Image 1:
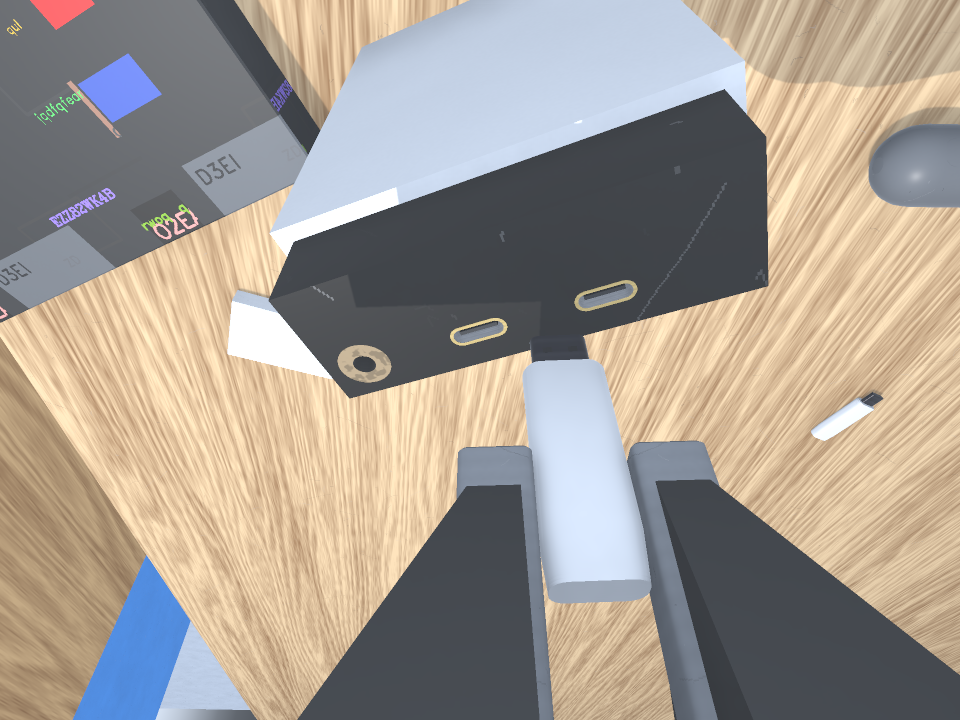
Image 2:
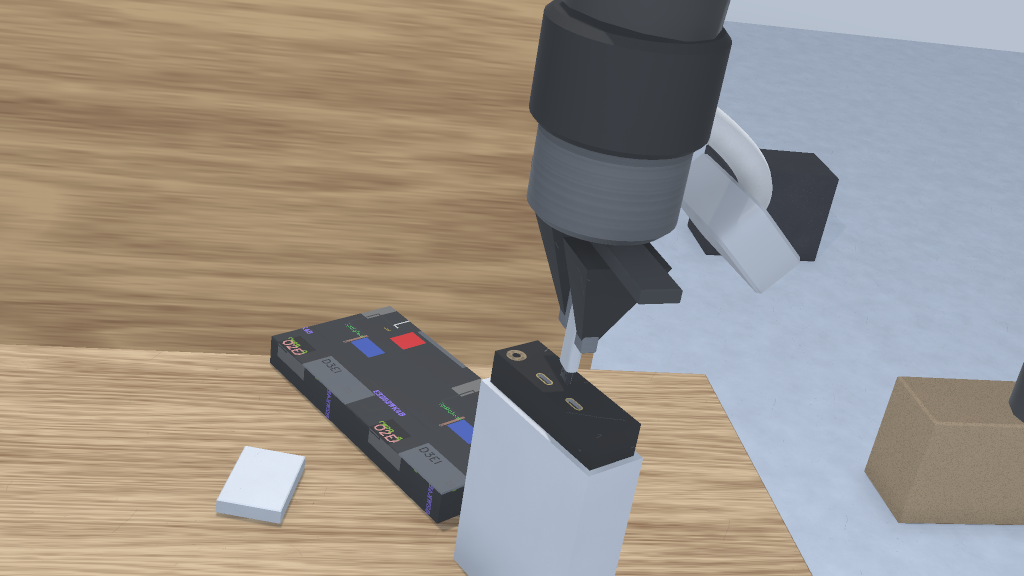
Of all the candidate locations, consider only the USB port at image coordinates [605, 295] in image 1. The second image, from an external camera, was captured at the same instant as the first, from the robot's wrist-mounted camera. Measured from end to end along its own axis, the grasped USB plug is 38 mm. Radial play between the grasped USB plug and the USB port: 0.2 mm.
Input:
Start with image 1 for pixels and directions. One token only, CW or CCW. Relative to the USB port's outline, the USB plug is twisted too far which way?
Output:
CW
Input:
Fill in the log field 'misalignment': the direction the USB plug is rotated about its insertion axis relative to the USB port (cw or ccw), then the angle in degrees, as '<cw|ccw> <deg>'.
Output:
cw 18
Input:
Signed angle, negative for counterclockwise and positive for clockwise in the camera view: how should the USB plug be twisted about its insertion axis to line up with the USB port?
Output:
-18°
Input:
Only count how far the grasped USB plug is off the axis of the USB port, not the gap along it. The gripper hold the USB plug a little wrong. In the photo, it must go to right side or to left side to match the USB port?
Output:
Right side
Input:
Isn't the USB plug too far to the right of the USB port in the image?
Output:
No
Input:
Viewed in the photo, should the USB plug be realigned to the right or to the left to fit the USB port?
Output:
Right
